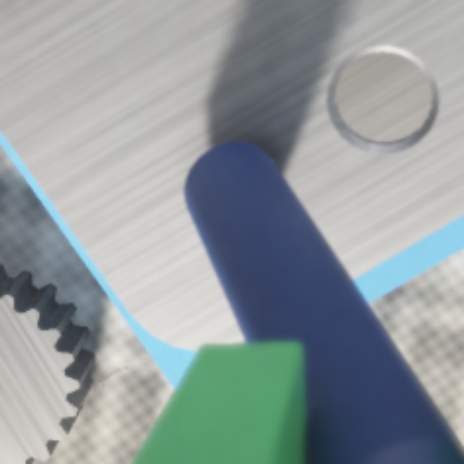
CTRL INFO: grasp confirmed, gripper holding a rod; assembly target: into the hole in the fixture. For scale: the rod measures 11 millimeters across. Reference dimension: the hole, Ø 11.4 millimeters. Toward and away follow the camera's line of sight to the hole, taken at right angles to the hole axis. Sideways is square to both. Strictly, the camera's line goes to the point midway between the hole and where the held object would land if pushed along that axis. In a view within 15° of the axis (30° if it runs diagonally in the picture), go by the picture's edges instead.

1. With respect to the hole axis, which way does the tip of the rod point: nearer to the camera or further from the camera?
further
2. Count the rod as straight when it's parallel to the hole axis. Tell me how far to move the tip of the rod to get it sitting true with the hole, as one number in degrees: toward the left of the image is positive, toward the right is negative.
-16.9°
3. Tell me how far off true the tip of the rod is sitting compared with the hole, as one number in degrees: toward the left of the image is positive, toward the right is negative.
16.9°
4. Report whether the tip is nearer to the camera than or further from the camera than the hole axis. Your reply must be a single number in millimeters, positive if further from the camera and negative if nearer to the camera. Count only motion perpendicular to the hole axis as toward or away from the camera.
+15.2
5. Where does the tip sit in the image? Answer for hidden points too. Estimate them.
[230, 184]
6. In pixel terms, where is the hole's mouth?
[383, 100]
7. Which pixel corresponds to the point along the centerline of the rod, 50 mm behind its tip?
[326, 359]
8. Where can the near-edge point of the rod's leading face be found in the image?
[241, 151]
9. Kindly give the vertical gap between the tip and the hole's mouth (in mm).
1.5 mm
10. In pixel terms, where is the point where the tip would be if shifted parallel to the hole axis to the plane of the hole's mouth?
[232, 180]
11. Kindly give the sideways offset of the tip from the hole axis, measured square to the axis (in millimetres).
20.1 mm
